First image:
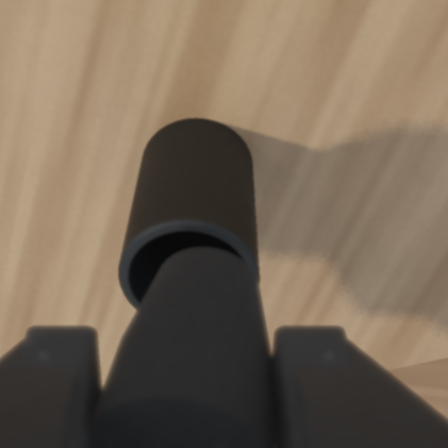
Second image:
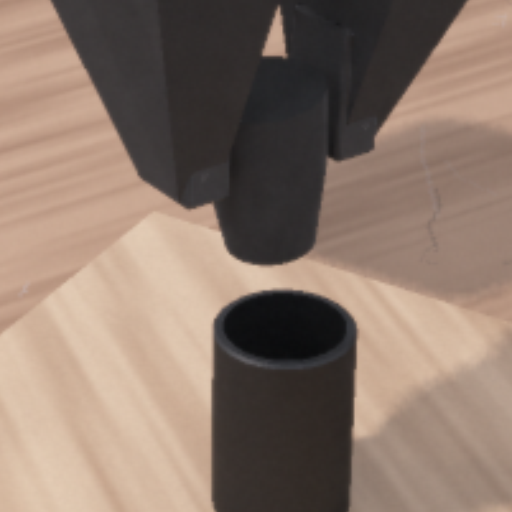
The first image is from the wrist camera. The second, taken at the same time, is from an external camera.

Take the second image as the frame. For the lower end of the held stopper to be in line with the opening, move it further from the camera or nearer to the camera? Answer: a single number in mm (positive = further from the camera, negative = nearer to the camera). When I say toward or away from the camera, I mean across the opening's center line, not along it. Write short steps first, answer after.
The second image: leading end at (270, 239), opening at (284, 326)
The first image: leading end at (207, 288), opening at (188, 279)
Let g be the gap along the axis, d the offset away from the second image's camera, and s the offset to the right in the second image
s ≈ -2.1 mm
In the second image it looks 11.0 mm out along the axis: 0.84 g + 0.55 d = 11.0
In the first image it looks 0.8 mm out along the axis: 0.65 g - 0.61 d + 0.45 s = 0.8
Solving: g = 8.8 mm, d = 6.5 mm
So: -6.5
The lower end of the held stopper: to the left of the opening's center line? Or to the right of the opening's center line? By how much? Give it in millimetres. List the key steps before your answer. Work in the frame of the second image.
Leading end at (270, 239), opening at (284, 326)
Gap along the axis ≈ 8.8 mm
Pushed straight in, it lands at (269, 297)
Its miss has a component of 16.3 px to the left
Scale that way ≈ 7.81 px/mm
Offset = 16.3 / 7.81 = 2.1 mm
So: Left, 2.1 mm
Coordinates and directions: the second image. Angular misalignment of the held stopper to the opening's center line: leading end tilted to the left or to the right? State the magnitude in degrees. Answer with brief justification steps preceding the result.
Leading end at (270, 239)
20 mm back along its center line: (261, 105)
If it were straight, that would be at (272, 101)
The difference has a component of 11.5 px to the left
At about 8.16 px/mm, that's 11.5 / 8.16 = 1.4 mm
Its back end leans asin(1.4 / 20) = 4° that way, so its leading end points to the right
So: Right, 4 deg
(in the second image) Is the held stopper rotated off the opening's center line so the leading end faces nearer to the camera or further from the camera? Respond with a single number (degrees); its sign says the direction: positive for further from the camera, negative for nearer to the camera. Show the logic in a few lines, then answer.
Leading end at (270, 239)
20 mm back along its center line: (261, 105)
If it were straight, that would be at (272, 101)
The difference has a component of 4.1 px nearer to the camera
At about 3.79 px/mm, that's 4.1 / 3.79 = 1.1 mm
Its back end leans asin(1.1 / 20) = 3° that way, so its leading end points further from the camera
So: +3
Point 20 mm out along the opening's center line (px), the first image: (178, 408)
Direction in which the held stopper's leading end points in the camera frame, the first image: [0.15, -0.49, 0.86]
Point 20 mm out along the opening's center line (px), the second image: (287, 190)
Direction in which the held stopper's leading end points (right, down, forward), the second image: [0.12, 0.82, 0.56]
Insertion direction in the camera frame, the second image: [0.04, 0.85, 0.53]
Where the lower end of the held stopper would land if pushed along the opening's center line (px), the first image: (209, 240)
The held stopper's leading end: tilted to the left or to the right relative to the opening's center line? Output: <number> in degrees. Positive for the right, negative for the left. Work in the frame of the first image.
+5
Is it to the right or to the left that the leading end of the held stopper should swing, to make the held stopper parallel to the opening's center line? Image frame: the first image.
Left
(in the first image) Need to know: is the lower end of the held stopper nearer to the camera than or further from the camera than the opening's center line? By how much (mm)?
Nearer, 6.5 mm
